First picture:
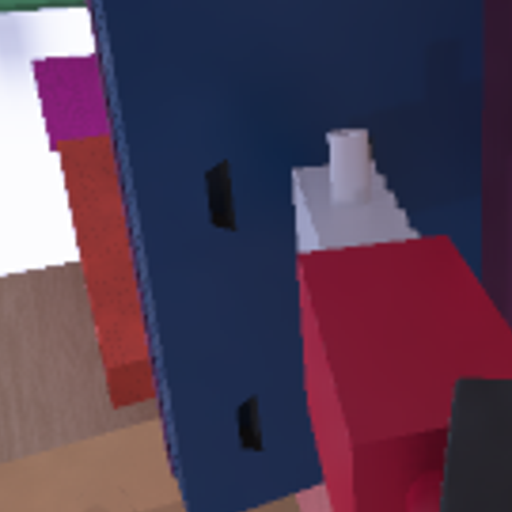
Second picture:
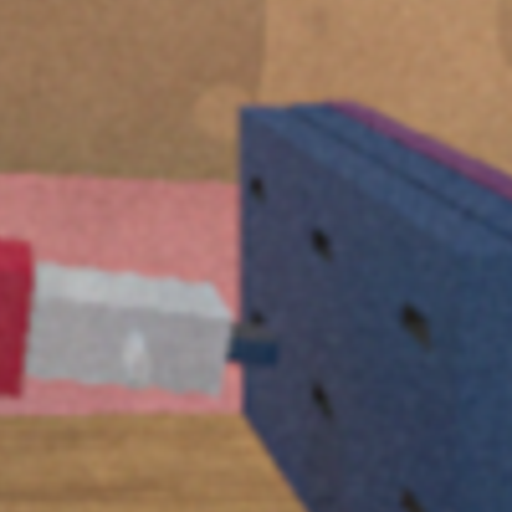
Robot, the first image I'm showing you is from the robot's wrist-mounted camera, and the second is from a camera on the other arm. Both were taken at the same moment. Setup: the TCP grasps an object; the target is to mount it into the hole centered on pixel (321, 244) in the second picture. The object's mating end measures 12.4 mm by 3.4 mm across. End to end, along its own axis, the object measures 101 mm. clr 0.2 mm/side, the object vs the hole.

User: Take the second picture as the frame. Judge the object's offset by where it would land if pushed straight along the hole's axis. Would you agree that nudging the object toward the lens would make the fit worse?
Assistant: No
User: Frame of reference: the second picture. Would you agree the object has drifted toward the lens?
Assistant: No
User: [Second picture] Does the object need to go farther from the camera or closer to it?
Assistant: Closer to the camera, by 4.9 mm.
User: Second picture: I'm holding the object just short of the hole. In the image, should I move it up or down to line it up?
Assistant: up
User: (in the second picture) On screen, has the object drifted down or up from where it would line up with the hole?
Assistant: Down
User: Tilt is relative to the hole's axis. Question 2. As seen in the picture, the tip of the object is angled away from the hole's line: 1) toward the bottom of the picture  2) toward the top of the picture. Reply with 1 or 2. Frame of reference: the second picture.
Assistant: 1
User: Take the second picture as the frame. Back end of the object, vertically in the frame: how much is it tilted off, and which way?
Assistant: 10°, up
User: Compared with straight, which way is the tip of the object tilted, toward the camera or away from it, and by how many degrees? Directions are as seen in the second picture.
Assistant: Away from the camera, 2°
